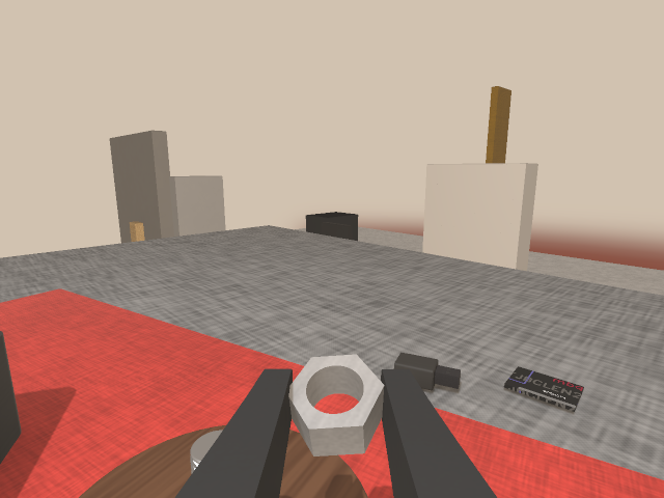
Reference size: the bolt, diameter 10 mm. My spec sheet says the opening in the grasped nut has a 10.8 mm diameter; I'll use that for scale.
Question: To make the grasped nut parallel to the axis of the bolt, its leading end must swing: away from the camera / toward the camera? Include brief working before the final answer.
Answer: If it were straight, the grasped nut would be seen about 55° from end-on
It's seen about 35° from end-on
Its back end leans 55 - 35 = 20° toward the camera, so its leading end points away from the camera
Answer: toward
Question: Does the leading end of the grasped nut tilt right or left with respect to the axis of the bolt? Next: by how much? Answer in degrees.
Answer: right, 7°
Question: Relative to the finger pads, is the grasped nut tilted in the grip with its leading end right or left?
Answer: right
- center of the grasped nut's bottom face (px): (337, 416)
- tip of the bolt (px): (215, 445)
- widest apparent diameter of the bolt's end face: 51 px
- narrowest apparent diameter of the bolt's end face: 31 px
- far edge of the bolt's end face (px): (218, 429)
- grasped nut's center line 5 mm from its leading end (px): (336, 400)
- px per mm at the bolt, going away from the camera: 3.5
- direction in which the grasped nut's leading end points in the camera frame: [0.08, 0.85, 0.53]
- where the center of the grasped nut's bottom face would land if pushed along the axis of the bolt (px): (337, 443)
